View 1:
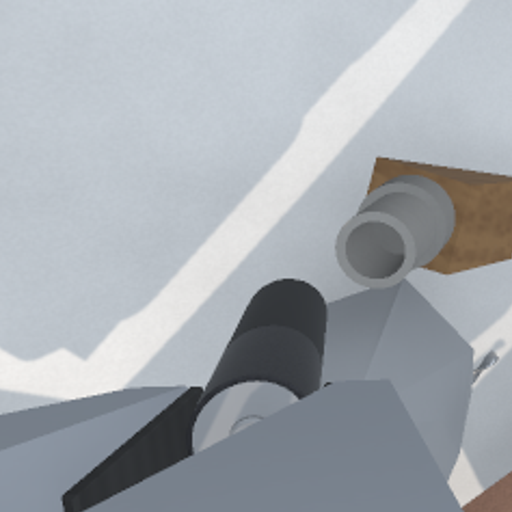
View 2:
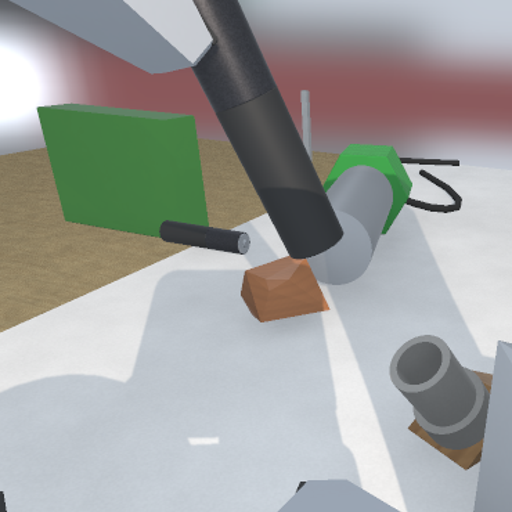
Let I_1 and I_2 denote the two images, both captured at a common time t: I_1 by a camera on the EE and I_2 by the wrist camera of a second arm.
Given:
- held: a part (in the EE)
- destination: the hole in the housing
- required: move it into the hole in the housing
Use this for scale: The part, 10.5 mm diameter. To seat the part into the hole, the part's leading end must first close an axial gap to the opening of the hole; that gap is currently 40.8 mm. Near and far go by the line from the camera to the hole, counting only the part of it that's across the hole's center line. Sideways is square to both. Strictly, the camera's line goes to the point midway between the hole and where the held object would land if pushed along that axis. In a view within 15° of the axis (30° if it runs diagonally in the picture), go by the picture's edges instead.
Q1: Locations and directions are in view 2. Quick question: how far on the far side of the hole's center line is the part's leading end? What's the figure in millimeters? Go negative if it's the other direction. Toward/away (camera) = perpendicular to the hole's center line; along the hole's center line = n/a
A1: 1.9
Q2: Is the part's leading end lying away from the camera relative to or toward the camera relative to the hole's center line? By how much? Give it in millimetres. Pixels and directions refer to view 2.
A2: Away, 1.9 mm
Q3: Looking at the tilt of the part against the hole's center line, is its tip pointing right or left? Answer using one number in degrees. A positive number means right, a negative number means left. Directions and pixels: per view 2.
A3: -12
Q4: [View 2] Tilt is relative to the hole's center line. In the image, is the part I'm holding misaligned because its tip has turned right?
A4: No
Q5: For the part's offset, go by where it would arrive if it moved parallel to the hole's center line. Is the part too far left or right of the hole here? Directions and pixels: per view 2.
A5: left
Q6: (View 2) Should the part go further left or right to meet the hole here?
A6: right
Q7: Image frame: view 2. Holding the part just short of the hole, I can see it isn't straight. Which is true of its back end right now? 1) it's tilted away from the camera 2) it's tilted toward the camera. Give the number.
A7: 1
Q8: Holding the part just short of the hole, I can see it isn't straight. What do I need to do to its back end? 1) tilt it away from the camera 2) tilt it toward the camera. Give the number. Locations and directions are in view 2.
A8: 2
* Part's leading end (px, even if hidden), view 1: [287, 315]
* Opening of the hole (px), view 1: [375, 250]
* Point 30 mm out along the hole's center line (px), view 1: [317, 304]
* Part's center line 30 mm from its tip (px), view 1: [267, 383]
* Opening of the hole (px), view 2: [419, 362]
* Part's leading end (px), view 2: [317, 245]
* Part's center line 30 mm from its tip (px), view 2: [233, 74]
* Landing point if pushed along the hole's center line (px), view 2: [411, 361]
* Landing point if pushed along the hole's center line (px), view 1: [375, 238]
